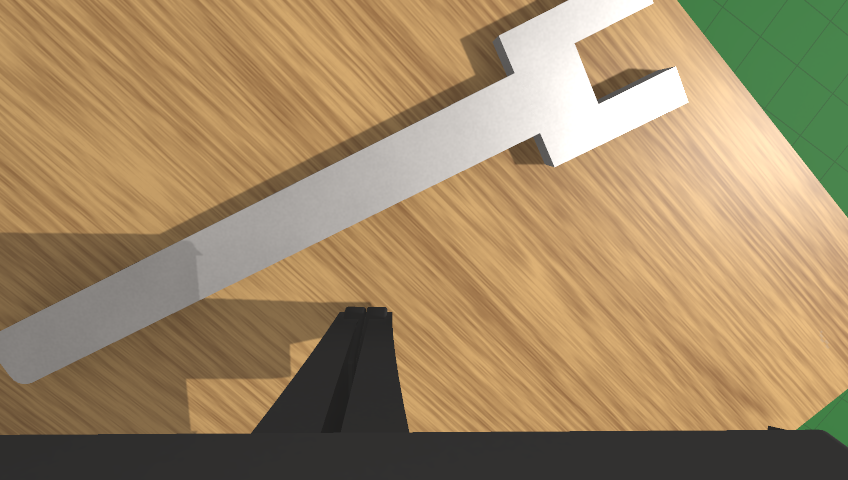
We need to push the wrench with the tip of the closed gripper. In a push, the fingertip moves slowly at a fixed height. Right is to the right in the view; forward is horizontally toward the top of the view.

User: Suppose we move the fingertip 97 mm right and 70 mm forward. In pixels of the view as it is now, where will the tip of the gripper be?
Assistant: [751, 49]

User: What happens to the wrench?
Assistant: It slides along with almost no turn.
